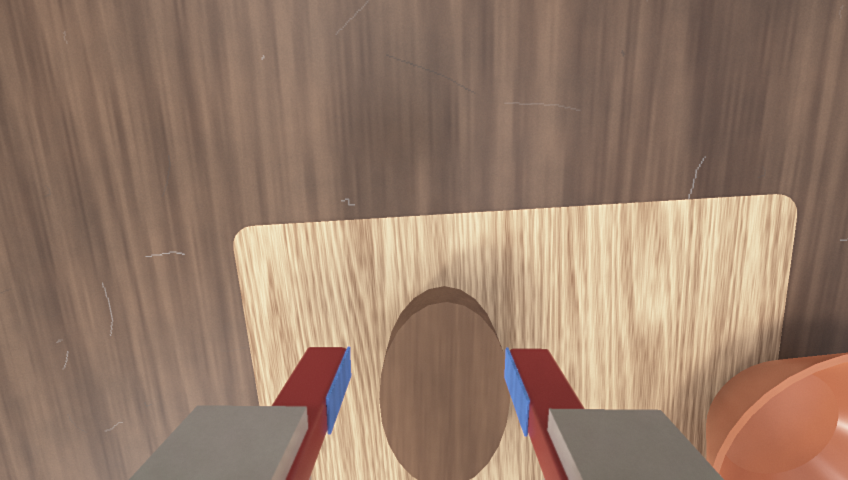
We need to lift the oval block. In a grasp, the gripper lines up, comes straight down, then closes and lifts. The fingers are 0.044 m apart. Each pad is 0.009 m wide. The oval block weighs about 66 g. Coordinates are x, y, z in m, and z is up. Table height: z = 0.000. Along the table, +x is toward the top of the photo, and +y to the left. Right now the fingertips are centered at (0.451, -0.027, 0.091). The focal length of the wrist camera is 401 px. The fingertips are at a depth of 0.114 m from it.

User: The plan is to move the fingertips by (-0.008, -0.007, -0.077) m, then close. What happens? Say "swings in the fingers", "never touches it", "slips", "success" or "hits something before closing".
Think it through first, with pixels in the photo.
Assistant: Open fingertips: (397, 295) and (489, 296)
Their height above the table: 0.014 m
Way in: clear.
The fingers overlap it by 0.008 m from their tips.
They meet a corner or a slope.
That's too steep for friction to hold.
Answer: slips

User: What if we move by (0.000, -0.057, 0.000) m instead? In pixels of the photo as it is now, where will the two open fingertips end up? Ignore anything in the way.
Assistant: (552, 362) and (708, 363)

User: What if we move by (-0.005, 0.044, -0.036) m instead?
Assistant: (251, 323) and (368, 324)

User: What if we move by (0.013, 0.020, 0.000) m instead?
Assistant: (279, 317) and (436, 318)
